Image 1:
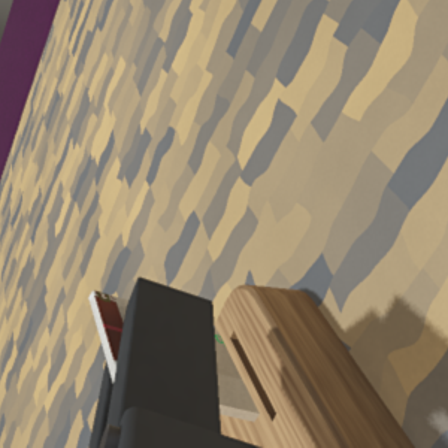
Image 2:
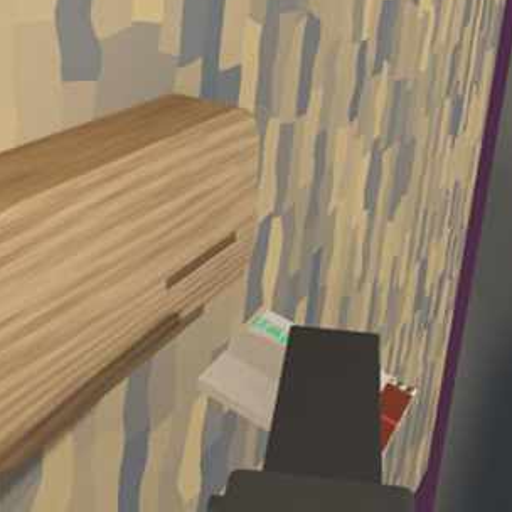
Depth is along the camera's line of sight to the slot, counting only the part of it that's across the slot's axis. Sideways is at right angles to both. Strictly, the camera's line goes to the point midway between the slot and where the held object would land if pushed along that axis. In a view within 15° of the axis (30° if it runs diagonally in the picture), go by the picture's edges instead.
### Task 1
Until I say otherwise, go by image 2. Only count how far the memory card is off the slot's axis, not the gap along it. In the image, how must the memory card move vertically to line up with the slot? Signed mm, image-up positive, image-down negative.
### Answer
+13.0 mm

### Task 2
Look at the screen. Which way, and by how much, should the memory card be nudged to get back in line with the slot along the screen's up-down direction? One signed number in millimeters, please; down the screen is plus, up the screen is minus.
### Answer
-13.0 mm

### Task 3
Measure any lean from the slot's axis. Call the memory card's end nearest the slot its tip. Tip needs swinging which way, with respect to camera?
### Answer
Away from the camera.

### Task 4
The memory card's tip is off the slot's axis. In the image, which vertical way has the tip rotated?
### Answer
Up

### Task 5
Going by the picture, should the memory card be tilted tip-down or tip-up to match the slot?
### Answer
tip-down

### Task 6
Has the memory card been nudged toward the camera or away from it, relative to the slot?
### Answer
Toward it
